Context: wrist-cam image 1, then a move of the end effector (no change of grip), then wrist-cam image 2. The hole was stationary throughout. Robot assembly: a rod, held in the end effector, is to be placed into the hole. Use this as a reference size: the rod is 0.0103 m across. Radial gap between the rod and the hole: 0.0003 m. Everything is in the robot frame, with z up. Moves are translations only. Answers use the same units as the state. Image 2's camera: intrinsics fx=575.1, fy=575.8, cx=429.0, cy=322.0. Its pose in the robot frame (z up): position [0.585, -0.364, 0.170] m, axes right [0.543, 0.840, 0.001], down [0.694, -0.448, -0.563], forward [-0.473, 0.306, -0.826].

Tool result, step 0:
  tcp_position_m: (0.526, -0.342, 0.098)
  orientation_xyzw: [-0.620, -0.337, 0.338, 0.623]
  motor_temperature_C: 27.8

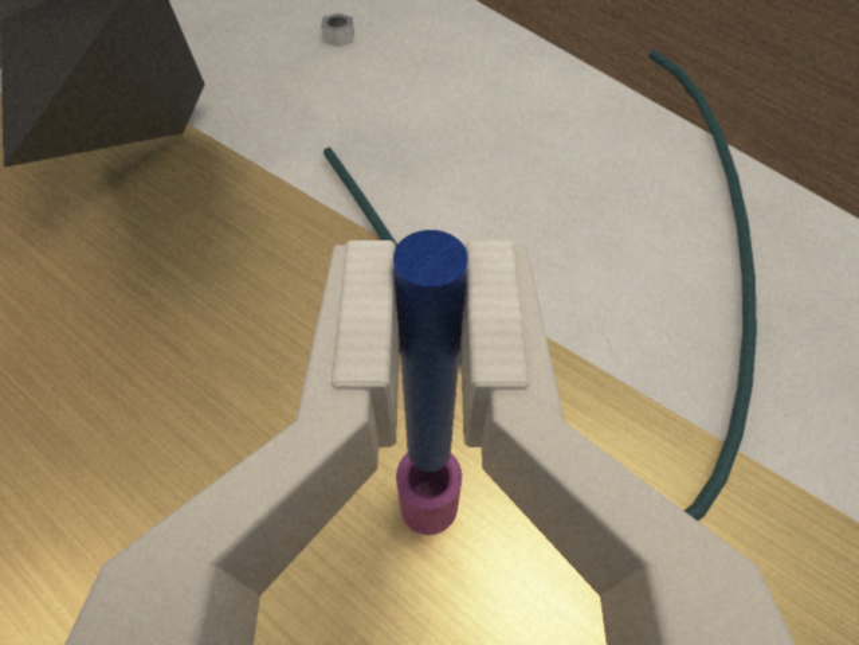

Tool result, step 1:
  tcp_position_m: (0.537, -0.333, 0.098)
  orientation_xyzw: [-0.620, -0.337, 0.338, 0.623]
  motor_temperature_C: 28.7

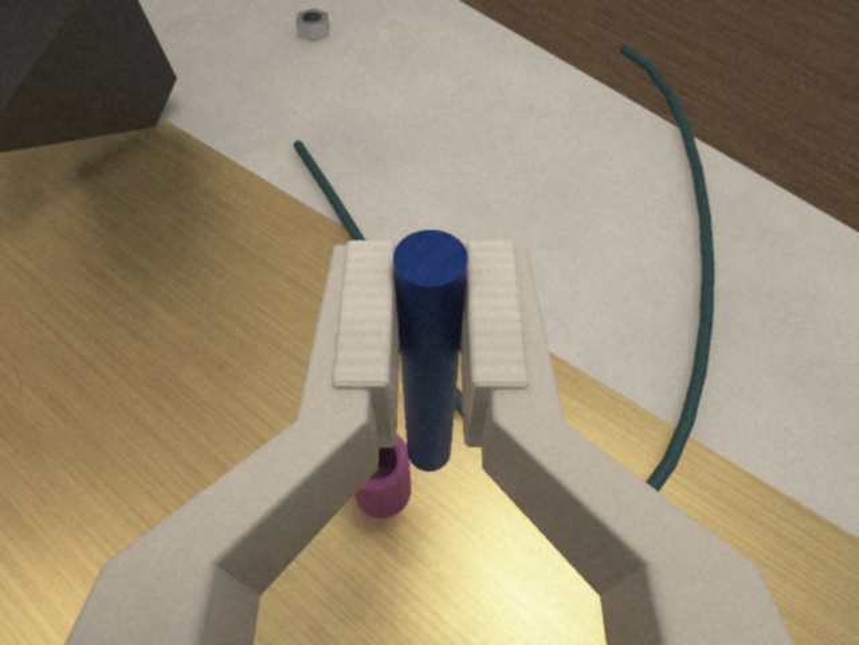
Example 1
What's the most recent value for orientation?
[-0.620, -0.337, 0.338, 0.623]

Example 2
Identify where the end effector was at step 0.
(0.526, -0.342, 0.098)

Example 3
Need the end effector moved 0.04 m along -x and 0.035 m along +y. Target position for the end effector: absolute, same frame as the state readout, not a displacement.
(0.497, -0.298, 0.098)
